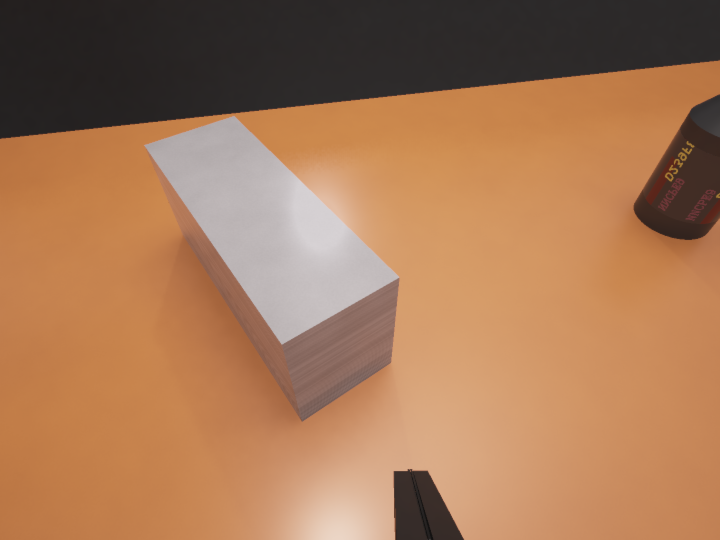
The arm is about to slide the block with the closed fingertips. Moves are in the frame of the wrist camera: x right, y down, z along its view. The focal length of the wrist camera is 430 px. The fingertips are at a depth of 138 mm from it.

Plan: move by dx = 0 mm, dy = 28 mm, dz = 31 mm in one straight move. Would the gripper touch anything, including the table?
No
